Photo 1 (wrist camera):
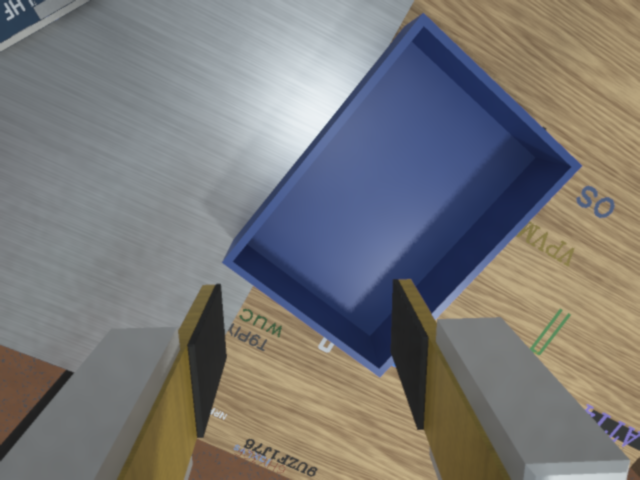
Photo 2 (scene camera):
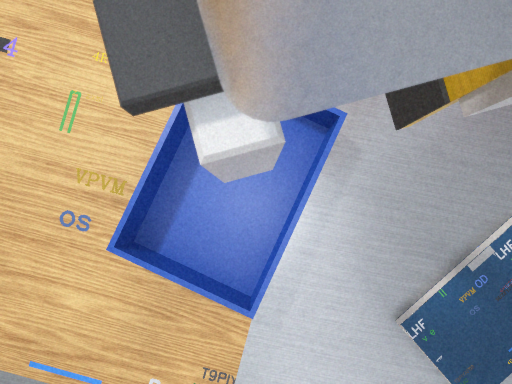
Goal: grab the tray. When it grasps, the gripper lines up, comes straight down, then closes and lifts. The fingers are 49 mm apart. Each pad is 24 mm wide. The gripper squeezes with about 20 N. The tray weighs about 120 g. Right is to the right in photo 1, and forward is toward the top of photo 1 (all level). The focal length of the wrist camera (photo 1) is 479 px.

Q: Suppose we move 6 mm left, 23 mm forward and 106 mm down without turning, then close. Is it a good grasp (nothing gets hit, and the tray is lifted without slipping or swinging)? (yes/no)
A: no

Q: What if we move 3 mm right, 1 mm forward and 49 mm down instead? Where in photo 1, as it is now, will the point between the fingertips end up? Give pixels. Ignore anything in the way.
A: (313, 260)

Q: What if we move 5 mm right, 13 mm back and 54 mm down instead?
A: (318, 289)

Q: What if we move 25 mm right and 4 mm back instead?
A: (392, 329)

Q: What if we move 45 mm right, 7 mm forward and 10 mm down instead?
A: (450, 280)

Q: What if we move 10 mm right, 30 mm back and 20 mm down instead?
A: (337, 370)

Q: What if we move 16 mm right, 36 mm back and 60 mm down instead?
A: (343, 332)

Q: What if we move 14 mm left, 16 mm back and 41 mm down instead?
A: (270, 309)
